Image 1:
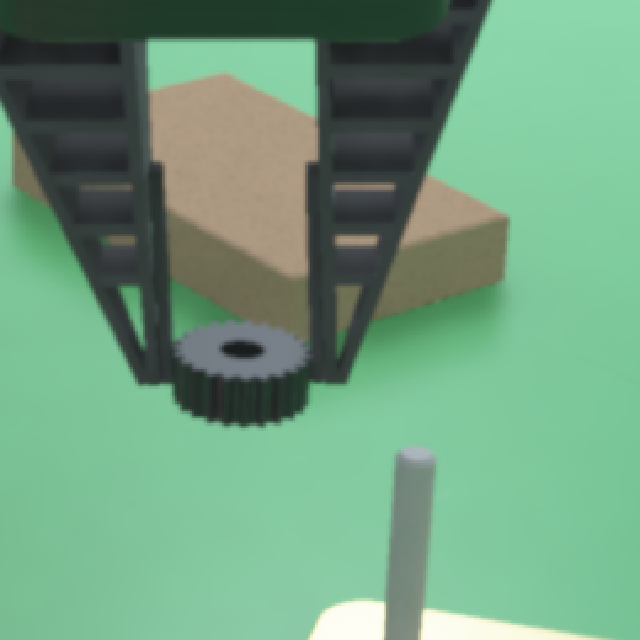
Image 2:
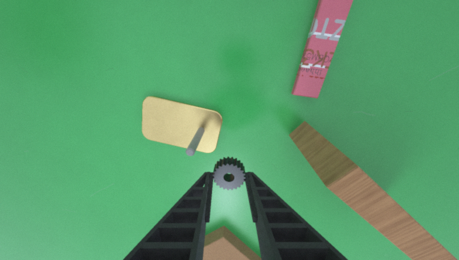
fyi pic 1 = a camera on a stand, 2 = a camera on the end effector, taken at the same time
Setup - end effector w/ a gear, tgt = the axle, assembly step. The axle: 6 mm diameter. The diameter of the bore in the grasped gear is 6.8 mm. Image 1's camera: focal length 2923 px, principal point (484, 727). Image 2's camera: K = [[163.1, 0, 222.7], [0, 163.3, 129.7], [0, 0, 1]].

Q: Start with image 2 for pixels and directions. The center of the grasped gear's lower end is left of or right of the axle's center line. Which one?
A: Right
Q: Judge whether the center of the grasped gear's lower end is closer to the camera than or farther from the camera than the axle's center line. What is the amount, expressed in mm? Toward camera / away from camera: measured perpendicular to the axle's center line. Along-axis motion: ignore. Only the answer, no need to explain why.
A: Farther, 3.5 mm
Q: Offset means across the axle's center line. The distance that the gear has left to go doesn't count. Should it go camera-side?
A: Yes.
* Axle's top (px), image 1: (416, 453)
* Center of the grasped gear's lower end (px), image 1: (240, 398)
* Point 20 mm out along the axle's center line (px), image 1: (426, 327)
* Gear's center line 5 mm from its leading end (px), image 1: (241, 367)
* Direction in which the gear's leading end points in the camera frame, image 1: [-0.08, 0.85, 0.53]
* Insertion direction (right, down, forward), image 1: [-0.08, 0.84, 0.54]
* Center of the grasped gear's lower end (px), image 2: (229, 169)
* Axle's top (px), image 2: (189, 152)
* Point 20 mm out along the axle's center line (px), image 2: (180, 171)
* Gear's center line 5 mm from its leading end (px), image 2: (229, 174)
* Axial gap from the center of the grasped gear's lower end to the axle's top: 1.9 mm
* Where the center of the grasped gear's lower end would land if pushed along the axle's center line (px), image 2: (229, 167)
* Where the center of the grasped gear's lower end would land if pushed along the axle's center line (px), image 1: (240, 410)
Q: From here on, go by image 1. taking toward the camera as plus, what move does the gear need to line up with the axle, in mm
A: +10.1 mm
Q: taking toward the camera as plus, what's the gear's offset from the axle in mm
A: -10.1 mm
